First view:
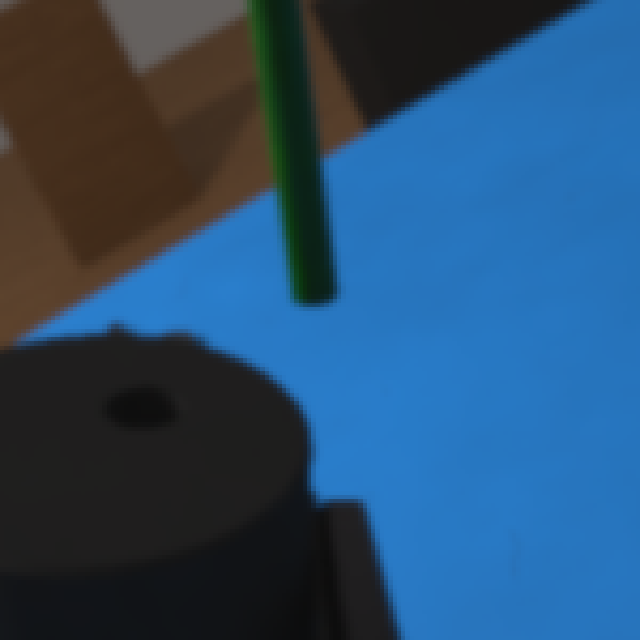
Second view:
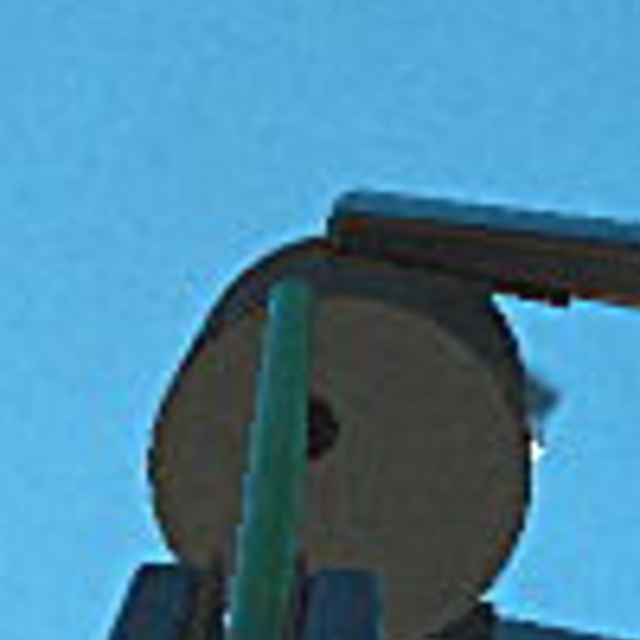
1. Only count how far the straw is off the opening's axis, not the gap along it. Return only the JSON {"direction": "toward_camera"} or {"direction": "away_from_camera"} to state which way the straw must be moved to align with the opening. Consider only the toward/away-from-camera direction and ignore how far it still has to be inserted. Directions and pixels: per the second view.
{"direction": "away_from_camera"}

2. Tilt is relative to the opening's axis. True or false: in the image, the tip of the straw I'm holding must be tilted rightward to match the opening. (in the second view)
True

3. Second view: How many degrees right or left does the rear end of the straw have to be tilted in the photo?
6° left.

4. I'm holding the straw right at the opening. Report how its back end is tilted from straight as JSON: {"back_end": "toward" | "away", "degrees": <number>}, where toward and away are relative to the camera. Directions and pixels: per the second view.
{"back_end": "away", "degrees": 7}

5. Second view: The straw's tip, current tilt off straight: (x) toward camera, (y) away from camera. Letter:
x

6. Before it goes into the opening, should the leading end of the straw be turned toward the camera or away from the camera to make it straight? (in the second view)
away
